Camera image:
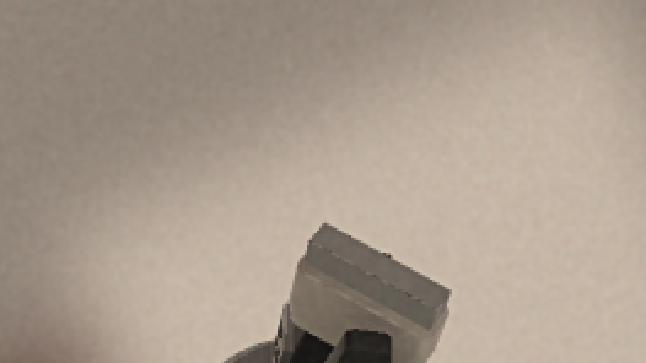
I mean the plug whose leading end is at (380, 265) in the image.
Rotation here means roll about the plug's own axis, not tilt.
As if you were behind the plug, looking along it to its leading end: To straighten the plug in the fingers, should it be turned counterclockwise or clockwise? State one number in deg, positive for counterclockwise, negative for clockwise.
-29

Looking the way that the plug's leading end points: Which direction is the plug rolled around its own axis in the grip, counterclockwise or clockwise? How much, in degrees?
counterclockwise, 29°

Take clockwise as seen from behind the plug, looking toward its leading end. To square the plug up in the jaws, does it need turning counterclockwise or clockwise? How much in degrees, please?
clockwise, 29°

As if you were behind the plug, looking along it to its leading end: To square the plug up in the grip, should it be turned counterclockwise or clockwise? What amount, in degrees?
clockwise, 29°

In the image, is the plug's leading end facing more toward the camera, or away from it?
toward
